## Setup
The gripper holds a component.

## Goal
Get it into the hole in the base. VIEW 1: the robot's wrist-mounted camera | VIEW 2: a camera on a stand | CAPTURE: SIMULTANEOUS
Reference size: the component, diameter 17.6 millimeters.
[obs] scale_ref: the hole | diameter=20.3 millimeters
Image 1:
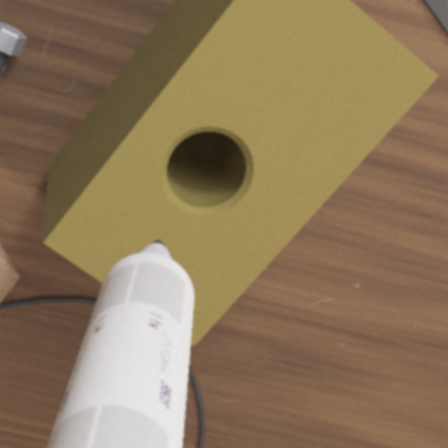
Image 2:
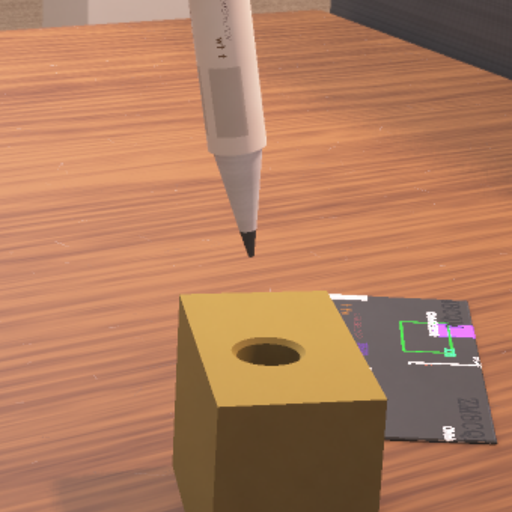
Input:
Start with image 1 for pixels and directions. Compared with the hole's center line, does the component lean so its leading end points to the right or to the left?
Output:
right
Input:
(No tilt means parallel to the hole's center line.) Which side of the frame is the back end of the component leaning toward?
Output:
Left
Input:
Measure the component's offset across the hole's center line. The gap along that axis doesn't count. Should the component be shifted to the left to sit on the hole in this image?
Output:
No
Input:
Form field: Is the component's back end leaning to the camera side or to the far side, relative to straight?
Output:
The back end leans 8° to the camera side.
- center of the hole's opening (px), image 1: [207, 172]
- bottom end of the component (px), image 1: [158, 243]
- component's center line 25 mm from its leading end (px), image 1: [150, 279]
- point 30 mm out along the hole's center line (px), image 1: [222, 214]
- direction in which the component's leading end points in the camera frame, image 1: [0.14, -0.37, 0.92]
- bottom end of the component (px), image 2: [251, 256]
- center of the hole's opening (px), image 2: [268, 351]
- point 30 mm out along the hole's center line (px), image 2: [273, 262]
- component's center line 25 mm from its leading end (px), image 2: [241, 179]
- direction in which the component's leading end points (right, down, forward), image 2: [0.07, 0.95, 0.31]
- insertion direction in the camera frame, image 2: [-0.09, 0.96, 0.26]
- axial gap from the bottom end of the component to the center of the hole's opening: 37 mm
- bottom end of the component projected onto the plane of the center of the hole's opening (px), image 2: [245, 367]
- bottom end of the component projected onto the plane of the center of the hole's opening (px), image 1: [147, 187]
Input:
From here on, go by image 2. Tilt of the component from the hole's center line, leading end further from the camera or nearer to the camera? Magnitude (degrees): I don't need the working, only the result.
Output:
2° further
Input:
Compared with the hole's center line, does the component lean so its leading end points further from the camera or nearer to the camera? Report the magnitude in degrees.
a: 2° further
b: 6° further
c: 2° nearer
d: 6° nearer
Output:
a
